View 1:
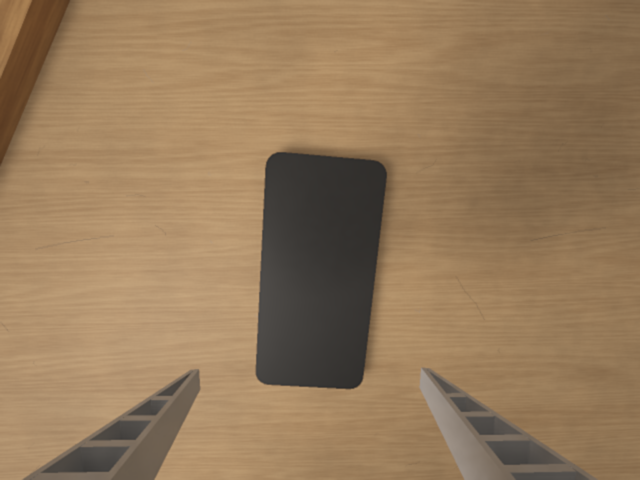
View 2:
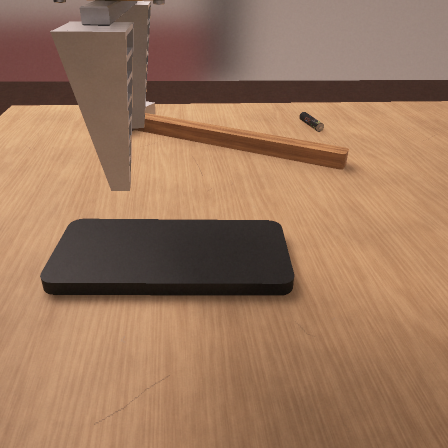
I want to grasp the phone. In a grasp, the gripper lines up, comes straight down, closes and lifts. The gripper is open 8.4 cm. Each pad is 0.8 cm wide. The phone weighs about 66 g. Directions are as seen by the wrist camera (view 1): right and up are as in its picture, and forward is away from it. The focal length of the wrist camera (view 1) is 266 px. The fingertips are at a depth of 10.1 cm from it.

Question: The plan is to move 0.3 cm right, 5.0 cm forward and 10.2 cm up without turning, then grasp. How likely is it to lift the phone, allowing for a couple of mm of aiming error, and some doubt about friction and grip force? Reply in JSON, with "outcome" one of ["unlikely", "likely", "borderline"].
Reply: {"outcome": "unlikely"}
